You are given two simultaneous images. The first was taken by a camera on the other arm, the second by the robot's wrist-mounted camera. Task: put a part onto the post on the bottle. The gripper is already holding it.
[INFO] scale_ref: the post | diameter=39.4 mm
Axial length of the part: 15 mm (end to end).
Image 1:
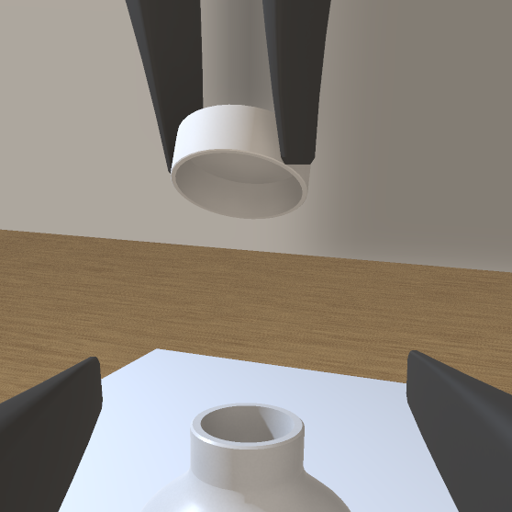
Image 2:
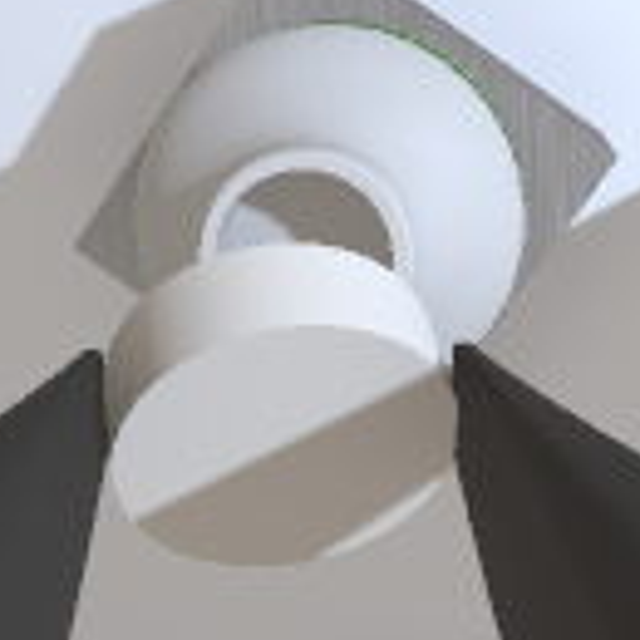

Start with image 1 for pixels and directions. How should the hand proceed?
Swing the part's rear end 7° left and 33° closer to the camera, pivoting on its leading end. Shift the part 4 mm right and 3 mm closer to the camera. Then push it straight on.
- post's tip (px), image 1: (247, 423)
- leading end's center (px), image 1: (238, 187)
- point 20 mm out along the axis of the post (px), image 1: (248, 367)
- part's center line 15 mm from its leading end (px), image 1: (244, 145)
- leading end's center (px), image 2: (269, 371)
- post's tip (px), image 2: (303, 258)
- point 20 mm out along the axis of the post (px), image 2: (289, 279)
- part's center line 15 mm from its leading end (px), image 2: (287, 455)
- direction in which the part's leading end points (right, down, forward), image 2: [-0.16, -0.68, 0.71]
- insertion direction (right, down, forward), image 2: [0.12, -0.24, 0.96]
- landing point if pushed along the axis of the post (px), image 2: (330, 259)
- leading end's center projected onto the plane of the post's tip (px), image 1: (236, 419)
